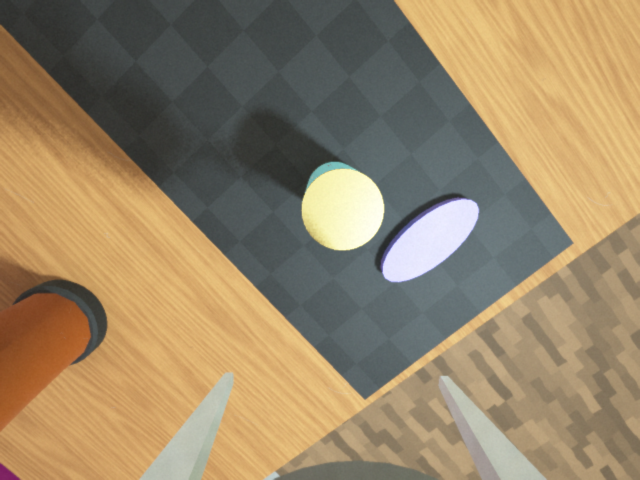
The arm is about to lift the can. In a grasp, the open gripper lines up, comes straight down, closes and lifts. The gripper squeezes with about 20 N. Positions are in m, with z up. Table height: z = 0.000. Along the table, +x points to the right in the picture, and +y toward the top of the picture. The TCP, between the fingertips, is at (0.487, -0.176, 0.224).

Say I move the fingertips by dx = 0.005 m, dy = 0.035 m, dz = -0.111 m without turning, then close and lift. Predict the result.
It slips out as the fingers close.

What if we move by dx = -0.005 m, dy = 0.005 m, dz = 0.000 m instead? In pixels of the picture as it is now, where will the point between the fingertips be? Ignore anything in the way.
(325, 368)

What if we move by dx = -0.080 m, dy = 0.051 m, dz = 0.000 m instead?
(149, 272)

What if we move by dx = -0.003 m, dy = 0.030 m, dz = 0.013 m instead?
(331, 331)

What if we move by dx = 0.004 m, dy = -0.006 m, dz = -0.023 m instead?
(341, 364)

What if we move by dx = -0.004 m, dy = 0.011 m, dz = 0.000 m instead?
(326, 356)

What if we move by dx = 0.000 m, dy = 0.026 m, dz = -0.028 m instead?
(334, 301)

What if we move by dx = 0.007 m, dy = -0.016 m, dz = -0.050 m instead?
(343, 352)

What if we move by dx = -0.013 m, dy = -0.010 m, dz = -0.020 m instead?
(308, 374)
